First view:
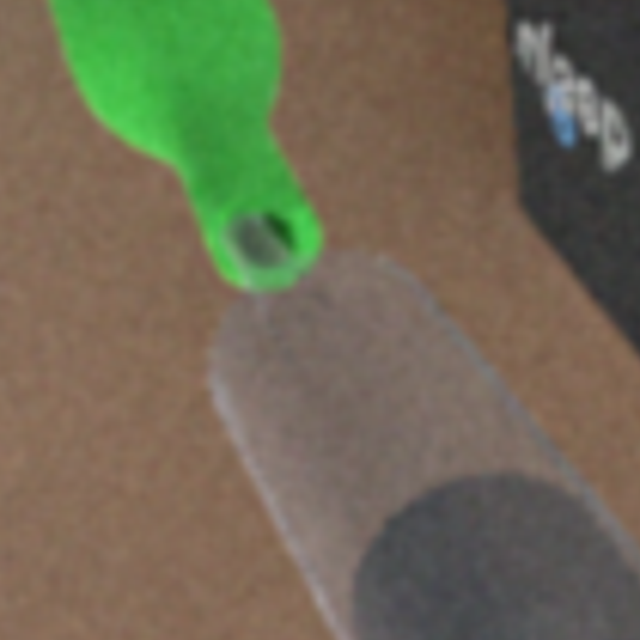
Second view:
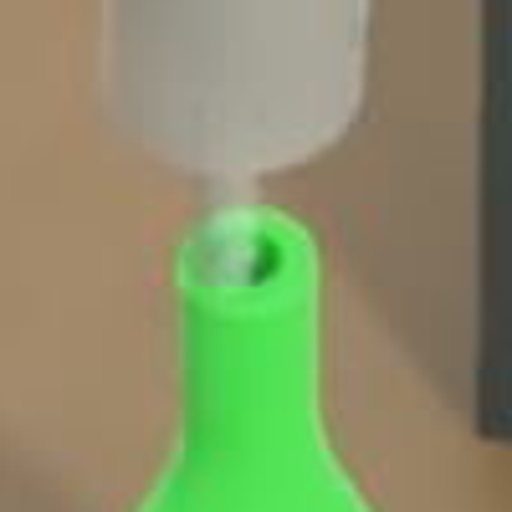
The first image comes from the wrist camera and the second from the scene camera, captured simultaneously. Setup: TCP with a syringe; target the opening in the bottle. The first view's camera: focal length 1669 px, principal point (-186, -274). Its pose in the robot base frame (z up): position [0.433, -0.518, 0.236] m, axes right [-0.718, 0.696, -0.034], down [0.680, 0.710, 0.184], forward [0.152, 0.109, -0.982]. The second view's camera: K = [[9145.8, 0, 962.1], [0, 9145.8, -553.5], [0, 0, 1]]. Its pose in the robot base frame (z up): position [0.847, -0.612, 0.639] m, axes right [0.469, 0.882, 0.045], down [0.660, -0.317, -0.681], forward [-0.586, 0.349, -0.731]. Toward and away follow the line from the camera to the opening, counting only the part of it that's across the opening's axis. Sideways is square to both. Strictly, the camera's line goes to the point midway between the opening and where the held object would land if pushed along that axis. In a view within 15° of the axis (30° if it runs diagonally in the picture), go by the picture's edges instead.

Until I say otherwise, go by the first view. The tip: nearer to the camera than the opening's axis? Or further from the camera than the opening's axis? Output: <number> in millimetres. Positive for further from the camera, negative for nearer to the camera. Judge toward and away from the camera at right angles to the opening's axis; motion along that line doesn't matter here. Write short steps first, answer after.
The first view: tip at (244, 234), opening at (267, 242)
The second view: tip at (222, 272), opening at (246, 258)
Let g be the gap along the axis, d the offset away from the first view's camera, and s the offset to the right in the first view
s ≈ -1.6 mm
In the first view it looks -1.4 mm out along the axis: 0.5 g + 0.86 d + 0.01 s = -1.4
In the second view it looks -1.8 mm across the axis (right is positive): 1.0 d - 0.1 s = -1.8
Solving: g = 0.6 mm, d = -2.0 mm
Answer: -2.0
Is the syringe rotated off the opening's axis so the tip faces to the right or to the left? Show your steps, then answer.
Tip at (244, 234)
30 mm back along its center line: (375, 432)
If it were straight, that would be at (333, 430)
The difference has a component of 37.5 px to the right
At about 13.63 px/mm, that's 37.5 / 13.63 = 2.8 mm
Its back end leans asin(2.8 / 30) = 5° that way, so its tip points to the left
Answer: Left
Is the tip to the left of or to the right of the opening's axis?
Left
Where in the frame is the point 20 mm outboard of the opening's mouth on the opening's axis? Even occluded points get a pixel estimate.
(325, 363)
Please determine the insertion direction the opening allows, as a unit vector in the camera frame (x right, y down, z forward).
[0.03, -0.18, 0.98]
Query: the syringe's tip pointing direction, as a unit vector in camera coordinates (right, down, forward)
[-0.07, -0.19, 0.98]
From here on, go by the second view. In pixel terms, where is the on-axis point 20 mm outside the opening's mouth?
(243, 91)
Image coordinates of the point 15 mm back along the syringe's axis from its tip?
(228, 132)
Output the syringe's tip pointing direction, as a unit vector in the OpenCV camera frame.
[-0.08, 0.75, 0.66]
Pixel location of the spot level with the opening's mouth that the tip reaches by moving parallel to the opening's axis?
(223, 278)
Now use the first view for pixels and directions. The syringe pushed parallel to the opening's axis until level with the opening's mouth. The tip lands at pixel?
(242, 230)
